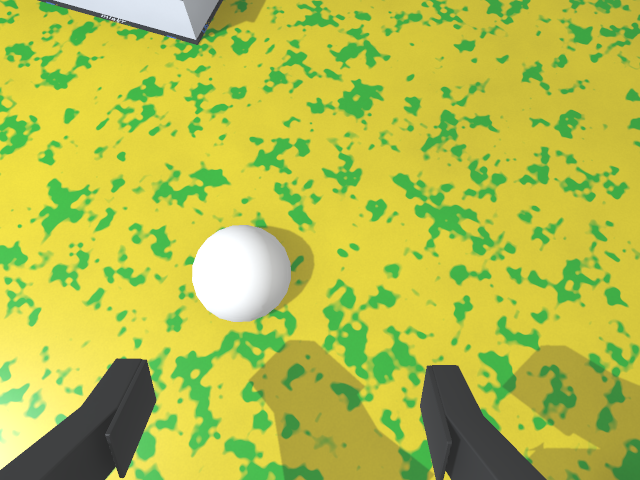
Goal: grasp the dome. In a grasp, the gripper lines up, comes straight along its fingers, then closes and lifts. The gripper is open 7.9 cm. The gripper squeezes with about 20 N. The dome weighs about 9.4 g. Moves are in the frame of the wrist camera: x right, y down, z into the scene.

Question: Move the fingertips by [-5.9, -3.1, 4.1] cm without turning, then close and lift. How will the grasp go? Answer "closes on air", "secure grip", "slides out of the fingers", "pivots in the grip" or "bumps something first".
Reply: bumps something first

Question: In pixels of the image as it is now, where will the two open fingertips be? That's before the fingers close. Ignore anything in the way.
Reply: [36, 265] and [243, 269]

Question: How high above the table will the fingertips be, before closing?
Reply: 1.0 cm

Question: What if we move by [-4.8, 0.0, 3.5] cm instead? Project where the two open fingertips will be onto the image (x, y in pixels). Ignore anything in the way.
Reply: [56, 350] and [269, 355]

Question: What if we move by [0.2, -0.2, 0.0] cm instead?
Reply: [157, 373] and [428, 379]

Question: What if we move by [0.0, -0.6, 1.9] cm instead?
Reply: [172, 344] and [408, 348]

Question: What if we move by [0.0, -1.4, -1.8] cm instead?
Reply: [125, 346] and [439, 353]
